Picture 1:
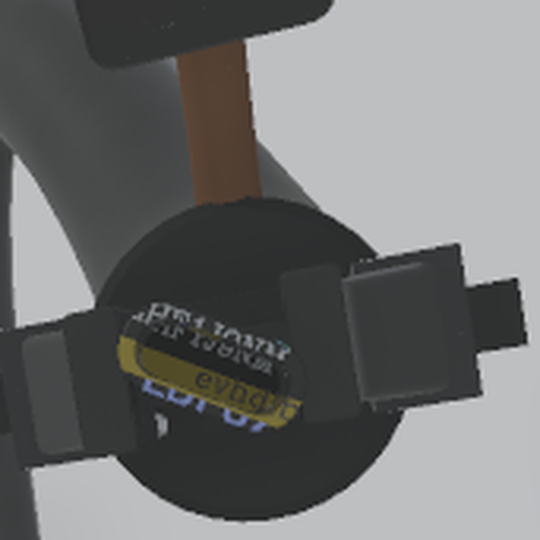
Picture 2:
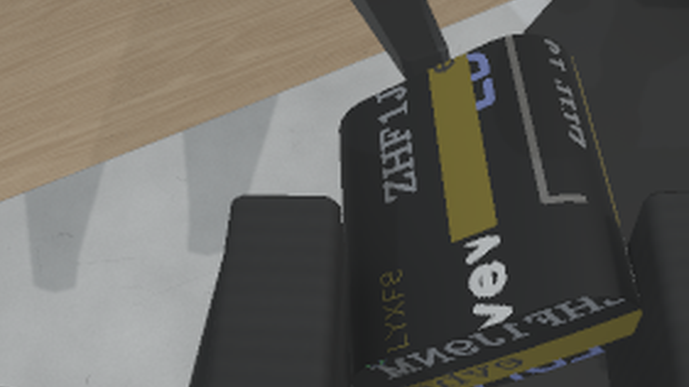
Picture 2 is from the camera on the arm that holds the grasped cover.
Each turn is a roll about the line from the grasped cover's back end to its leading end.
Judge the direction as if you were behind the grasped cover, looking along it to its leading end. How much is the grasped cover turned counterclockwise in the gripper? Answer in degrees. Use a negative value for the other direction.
31
